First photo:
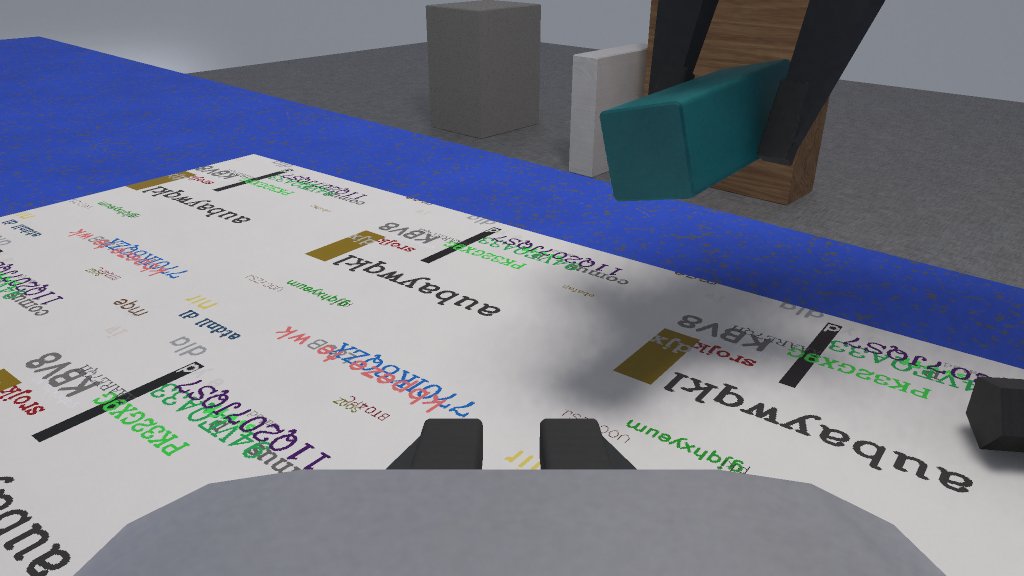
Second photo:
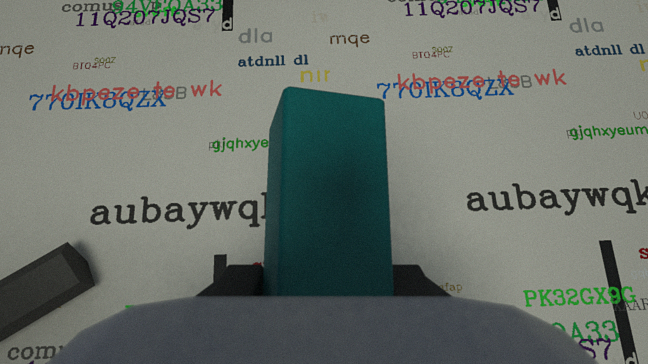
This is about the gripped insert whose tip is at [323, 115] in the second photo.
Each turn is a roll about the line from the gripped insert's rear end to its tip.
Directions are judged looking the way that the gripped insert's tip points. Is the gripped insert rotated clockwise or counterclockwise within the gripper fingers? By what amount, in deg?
Clockwise, 15 degrees

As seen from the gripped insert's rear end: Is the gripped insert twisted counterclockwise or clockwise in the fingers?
Clockwise

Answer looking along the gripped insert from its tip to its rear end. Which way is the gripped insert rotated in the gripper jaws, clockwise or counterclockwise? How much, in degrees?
Counterclockwise, 15 degrees

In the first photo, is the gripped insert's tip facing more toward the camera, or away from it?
Toward

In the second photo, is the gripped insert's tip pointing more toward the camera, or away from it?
Away

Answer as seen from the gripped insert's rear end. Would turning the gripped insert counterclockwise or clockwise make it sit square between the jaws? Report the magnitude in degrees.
Counterclockwise, 15 degrees
